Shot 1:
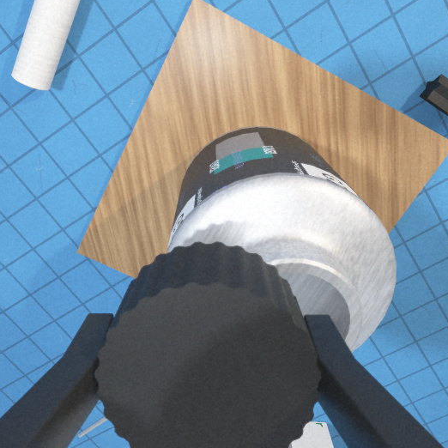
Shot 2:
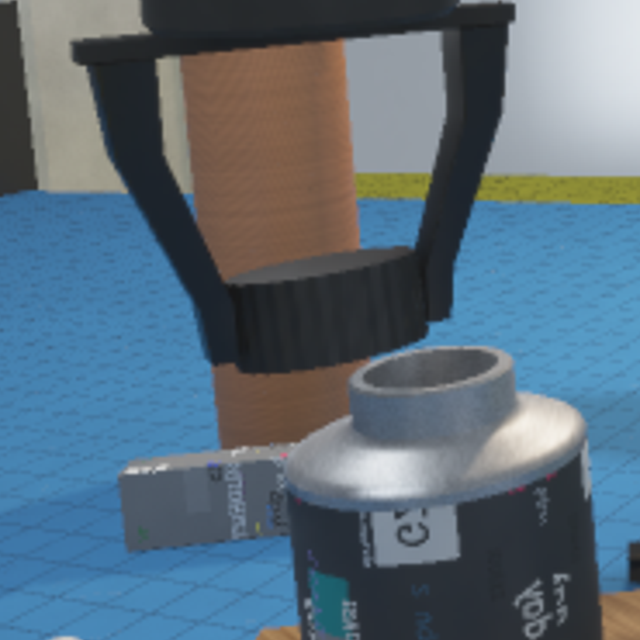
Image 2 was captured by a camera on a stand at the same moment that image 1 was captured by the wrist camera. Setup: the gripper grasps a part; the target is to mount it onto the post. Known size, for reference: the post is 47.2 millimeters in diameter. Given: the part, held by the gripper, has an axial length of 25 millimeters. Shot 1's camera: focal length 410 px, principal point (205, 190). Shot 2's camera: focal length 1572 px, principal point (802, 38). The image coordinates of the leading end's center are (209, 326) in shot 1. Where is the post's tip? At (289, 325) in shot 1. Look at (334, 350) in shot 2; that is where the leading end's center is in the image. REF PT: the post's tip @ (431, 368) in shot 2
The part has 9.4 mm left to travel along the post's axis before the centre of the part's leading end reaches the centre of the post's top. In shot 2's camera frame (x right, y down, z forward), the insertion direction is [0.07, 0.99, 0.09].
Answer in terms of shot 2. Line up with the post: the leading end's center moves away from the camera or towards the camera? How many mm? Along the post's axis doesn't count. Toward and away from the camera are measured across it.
0.6 mm away
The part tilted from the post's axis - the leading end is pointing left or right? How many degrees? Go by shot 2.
3° right
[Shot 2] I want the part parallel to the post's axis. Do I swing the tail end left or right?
Right
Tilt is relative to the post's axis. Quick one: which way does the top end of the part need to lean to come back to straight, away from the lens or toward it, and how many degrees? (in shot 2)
Toward the lens, 5°
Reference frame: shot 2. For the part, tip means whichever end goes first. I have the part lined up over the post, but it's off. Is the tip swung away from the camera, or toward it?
Toward the camera.
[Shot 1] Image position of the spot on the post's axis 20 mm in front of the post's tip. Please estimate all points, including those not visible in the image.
(301, 372)
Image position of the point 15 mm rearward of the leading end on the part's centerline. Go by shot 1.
(208, 359)
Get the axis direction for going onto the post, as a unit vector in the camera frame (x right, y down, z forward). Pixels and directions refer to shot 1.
[0.02, -0.34, 0.94]
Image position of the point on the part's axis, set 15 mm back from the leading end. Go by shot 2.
(326, 298)
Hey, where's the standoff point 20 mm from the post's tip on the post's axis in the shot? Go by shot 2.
(424, 300)
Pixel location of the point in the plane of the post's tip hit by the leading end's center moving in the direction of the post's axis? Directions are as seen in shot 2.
(337, 382)
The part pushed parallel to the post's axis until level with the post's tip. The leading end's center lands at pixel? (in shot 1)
(209, 306)
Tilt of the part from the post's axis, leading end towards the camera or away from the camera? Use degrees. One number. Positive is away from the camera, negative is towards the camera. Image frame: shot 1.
6
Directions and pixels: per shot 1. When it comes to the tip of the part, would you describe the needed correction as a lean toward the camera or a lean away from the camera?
Toward
